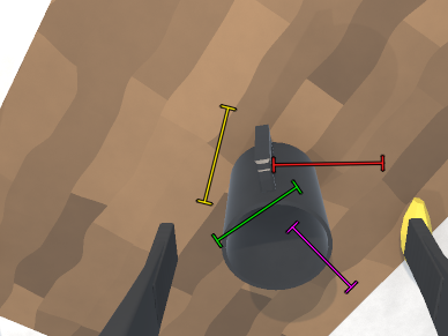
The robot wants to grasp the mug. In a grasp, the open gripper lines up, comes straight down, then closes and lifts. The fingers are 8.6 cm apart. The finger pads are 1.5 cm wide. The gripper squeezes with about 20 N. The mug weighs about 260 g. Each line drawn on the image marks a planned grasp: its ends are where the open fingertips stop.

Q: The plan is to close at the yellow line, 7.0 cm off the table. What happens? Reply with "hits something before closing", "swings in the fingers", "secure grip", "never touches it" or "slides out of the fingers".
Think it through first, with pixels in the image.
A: Open fingertips: (204, 202) and (228, 107)
Way in: clear.
Between the pads: nothing. They close 1.3 cm to the side of it.
Answer: never touches it
